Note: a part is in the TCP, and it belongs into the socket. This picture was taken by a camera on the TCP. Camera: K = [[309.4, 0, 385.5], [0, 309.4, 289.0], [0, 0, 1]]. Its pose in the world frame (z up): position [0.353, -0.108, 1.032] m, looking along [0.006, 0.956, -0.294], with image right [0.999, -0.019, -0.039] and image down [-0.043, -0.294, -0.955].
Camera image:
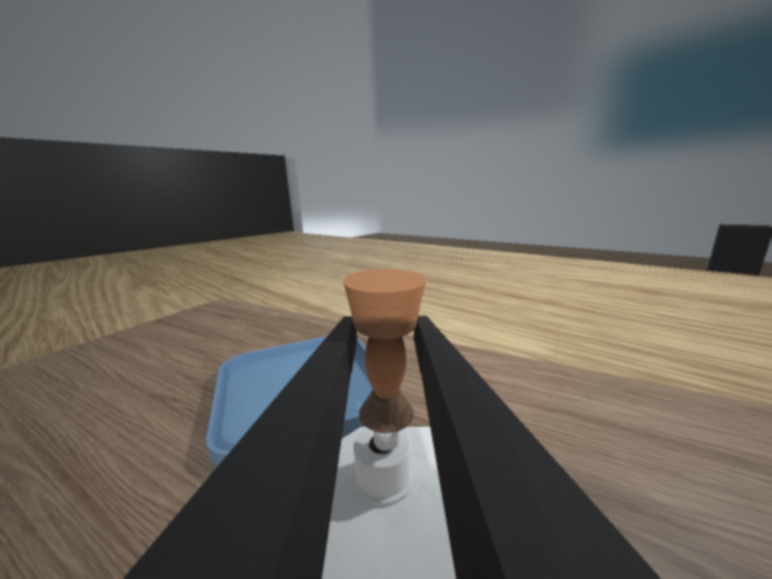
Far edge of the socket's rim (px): (381, 433)
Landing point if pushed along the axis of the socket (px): (386, 445)
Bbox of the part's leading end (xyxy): [374, 431, 398, 450]

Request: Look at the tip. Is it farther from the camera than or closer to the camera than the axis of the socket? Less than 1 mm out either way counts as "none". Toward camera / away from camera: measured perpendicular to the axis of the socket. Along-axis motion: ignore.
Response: Closer

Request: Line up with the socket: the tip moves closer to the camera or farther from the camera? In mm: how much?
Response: 2 mm farther
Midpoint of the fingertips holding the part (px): (385, 327)
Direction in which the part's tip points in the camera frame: [0.01, 0.95, 0.32]

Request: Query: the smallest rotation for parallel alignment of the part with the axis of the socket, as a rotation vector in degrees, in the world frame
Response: [-1, -2, 0]
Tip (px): (386, 440)
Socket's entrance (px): (381, 443)
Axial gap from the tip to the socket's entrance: 3 mm

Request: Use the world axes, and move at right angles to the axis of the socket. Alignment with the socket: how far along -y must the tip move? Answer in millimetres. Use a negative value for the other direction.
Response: -1
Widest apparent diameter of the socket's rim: 26 px
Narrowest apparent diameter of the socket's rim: 20 px
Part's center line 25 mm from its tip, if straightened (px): (384, 390)

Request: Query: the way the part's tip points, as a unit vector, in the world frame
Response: [-0.03, 0.02, -1.00]

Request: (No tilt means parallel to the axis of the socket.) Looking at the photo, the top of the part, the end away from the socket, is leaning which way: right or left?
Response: right
